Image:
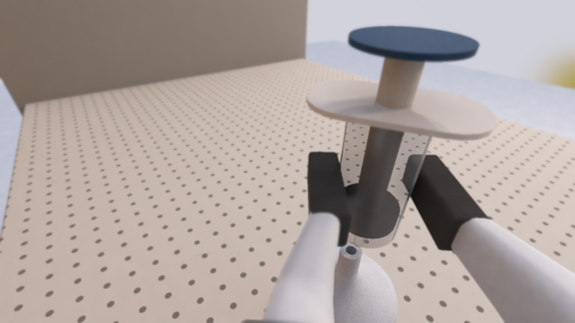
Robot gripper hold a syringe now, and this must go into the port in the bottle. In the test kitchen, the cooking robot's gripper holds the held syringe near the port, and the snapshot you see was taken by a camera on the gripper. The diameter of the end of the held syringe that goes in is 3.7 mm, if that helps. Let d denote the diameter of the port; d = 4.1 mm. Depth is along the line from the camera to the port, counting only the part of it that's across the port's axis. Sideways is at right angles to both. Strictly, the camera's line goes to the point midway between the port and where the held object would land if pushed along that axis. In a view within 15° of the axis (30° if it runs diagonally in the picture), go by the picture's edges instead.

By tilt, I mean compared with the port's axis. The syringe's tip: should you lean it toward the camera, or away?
toward
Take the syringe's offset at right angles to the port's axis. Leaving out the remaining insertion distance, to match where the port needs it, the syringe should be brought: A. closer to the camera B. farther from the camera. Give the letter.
A
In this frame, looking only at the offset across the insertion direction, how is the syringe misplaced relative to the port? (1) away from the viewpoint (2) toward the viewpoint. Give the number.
1
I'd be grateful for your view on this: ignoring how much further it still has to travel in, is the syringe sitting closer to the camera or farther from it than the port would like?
farther
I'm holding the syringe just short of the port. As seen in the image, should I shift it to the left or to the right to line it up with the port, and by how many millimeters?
To the left, 1.9 mm
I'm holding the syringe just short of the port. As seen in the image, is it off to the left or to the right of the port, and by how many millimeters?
To the right, 1.9 mm
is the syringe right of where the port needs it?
yes
